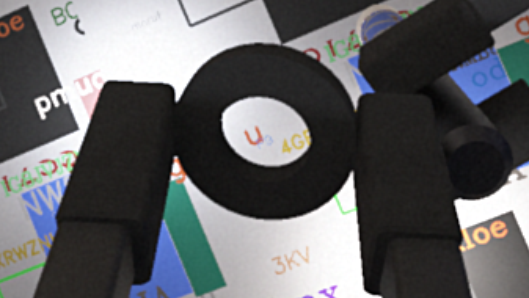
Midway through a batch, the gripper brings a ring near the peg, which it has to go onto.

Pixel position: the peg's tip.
x=475, y=168
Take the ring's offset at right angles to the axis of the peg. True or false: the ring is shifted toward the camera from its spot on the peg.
True
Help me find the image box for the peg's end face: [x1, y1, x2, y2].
[447, 140, 504, 195]
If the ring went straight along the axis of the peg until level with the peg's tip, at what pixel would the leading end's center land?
x=268, y=111
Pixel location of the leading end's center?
x=267, y=125
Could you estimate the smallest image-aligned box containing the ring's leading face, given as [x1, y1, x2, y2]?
[179, 42, 358, 202]
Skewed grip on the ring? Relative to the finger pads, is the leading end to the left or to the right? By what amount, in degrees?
Right, 8.1°
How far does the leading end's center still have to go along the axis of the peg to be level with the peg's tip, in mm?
6.2 mm
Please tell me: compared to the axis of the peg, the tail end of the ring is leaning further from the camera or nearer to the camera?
Further
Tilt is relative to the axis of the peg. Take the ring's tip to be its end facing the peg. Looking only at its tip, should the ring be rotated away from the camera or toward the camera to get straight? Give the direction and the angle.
Away from the camera, 6.3°
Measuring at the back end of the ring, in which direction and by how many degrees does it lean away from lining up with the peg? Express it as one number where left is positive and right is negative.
+11.1°
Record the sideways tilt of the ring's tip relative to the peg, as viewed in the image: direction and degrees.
Right, 11.1°
